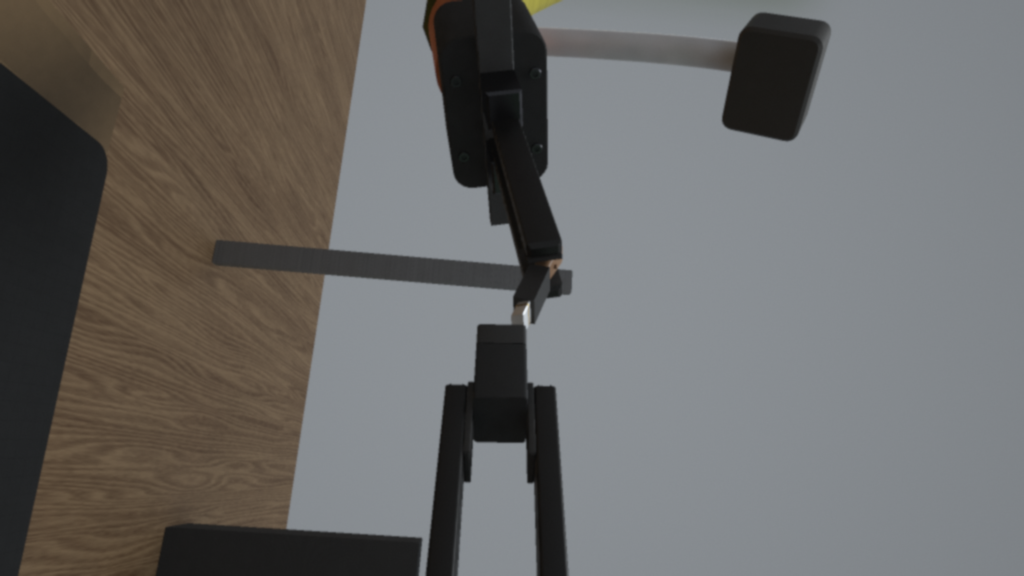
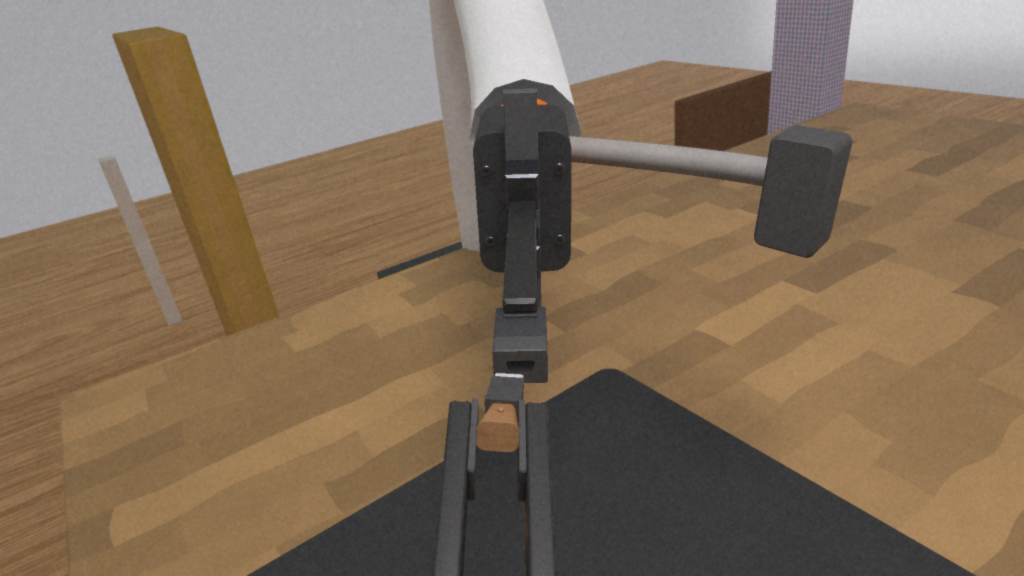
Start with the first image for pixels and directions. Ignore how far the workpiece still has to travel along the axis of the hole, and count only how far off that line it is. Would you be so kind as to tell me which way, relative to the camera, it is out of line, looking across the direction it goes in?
Away from the camera
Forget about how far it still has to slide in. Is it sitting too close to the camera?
No
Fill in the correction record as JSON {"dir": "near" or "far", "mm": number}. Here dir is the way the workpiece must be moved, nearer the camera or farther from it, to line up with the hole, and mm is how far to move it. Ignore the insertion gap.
{"dir": "near", "mm": 2.8}
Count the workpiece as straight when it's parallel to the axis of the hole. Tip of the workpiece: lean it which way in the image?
Right
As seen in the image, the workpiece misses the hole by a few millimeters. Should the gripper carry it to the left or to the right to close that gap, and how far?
To the left, 4.2 mm
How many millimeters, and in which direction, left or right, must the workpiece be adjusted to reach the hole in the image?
4.2 mm, left
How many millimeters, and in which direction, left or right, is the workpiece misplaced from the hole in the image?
4.2 mm, right
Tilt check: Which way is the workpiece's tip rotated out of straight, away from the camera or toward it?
The tip is rotated 2° toward the camera.
